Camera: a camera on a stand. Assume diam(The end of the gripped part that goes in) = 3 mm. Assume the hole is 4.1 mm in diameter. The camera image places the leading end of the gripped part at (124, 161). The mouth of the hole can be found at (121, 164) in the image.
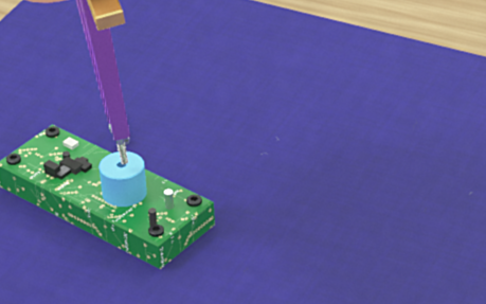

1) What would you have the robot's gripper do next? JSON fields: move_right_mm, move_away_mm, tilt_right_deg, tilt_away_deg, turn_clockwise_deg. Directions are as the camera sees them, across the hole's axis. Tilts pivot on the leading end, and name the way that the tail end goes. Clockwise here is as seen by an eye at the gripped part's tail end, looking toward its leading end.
{"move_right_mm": -1.4, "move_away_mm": 4.5, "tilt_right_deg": 5, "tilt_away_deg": 10, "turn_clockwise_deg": 0}
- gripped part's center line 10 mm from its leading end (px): (120, 144)
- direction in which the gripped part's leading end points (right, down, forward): [0.08, 0.61, 0.79]
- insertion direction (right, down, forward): [0.02, 0.75, 0.66]
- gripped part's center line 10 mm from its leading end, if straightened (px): (122, 141)
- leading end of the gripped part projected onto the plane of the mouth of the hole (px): (125, 171)
